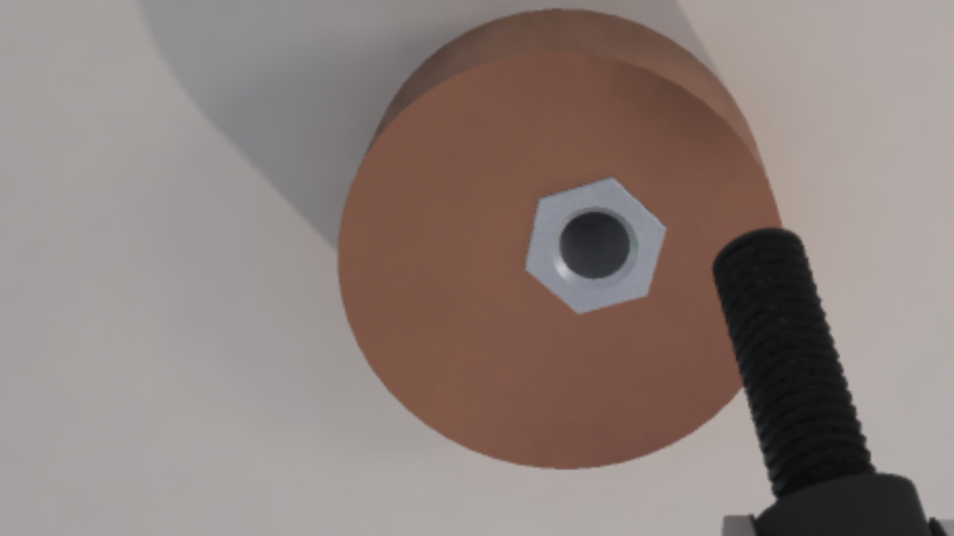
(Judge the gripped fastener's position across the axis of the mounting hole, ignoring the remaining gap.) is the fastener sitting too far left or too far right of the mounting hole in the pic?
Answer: too far right

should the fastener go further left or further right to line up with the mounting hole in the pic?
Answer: further left

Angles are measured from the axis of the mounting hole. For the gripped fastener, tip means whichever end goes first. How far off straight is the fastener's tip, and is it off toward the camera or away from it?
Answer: 28°, toward the camera

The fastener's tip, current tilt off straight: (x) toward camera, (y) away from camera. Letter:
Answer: x

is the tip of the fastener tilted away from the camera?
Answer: no

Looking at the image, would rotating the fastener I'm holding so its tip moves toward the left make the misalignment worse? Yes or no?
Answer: Yes

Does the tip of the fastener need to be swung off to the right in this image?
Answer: Yes.

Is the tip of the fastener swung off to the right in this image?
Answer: No.

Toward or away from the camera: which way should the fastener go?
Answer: Away from the camera
